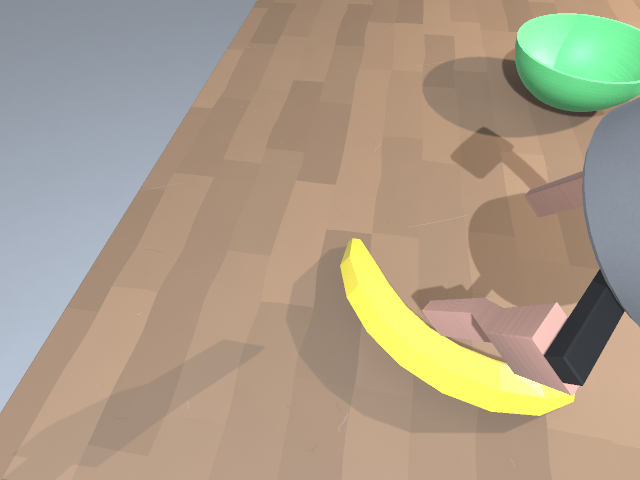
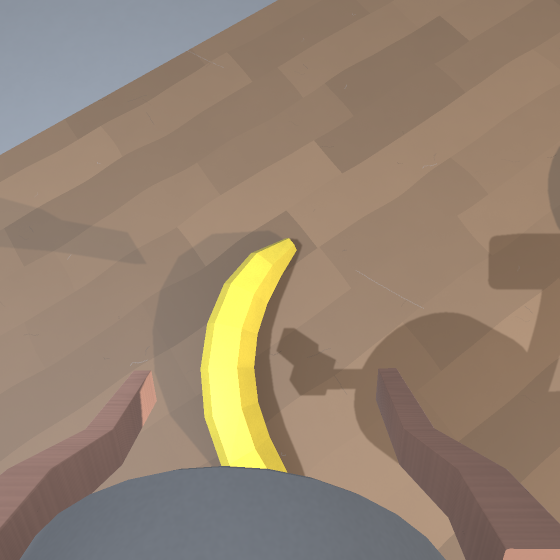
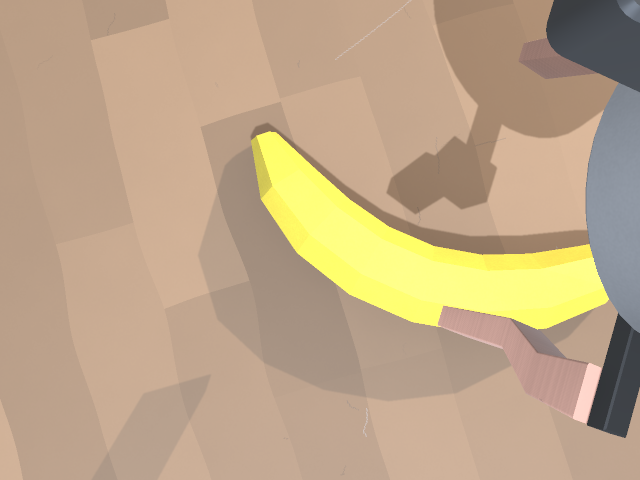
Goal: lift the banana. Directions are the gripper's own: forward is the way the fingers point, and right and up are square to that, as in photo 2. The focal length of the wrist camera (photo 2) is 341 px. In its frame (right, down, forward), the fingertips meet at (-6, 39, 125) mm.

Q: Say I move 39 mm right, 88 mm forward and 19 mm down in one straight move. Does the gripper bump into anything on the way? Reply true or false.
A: true

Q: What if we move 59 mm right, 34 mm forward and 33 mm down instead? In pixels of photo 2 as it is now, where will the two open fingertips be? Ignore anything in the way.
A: (307, 397) and (477, 396)

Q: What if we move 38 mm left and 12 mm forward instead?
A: (73, 367) and (273, 365)

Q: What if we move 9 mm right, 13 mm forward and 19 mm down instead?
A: (193, 403) and (387, 402)

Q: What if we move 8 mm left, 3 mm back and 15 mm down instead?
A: (136, 425) and (355, 425)

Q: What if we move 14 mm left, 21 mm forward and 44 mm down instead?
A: (155, 434) and (328, 434)

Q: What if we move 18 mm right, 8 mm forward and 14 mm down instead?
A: (209, 401) and (413, 400)

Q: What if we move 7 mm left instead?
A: (136, 386) and (358, 384)
